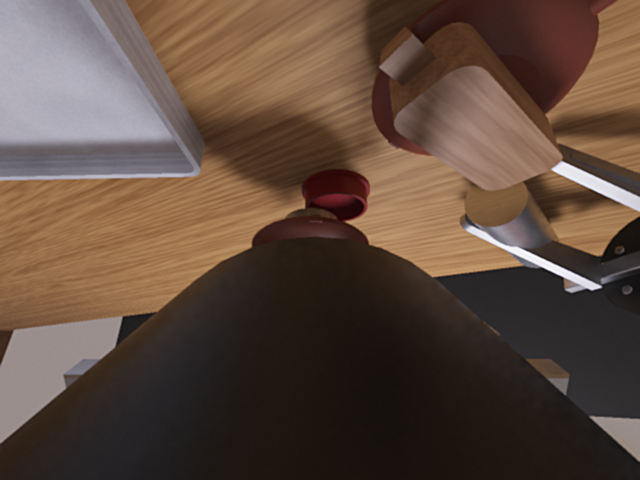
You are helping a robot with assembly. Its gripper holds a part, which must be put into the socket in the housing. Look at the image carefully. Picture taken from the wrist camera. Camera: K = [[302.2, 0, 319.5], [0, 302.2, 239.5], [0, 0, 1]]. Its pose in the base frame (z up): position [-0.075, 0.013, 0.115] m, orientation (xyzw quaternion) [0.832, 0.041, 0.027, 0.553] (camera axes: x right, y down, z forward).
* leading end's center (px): (311, 222)
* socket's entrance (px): (336, 208)
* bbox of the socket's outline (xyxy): [308, 194, 364, 221]
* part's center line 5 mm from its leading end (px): (310, 231)
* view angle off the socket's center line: 61.4 degrees
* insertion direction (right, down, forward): [0.00, -0.92, 0.39]
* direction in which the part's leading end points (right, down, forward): [0.00, -0.89, 0.46]
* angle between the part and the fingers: 50.4 degrees
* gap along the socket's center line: 9 mm
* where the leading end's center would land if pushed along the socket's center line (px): (311, 207)
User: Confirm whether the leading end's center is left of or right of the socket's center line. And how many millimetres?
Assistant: left, 13 mm
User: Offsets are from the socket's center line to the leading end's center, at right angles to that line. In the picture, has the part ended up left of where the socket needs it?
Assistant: Yes
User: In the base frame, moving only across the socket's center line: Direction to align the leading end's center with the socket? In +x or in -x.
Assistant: +x
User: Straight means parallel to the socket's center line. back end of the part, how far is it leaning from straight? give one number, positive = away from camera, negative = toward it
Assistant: -4.7°
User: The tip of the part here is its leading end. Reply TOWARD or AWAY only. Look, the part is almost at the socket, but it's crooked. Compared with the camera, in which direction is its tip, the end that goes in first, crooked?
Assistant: AWAY
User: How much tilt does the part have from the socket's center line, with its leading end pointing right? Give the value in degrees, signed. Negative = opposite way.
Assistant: -0.1
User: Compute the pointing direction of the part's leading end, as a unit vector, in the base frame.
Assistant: [0.01, -0.08, -1.00]
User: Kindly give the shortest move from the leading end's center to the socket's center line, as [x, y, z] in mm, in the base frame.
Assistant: [13.5, -0.7, 0.0]
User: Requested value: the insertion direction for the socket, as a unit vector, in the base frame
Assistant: [0.00, 0.00, -1.00]
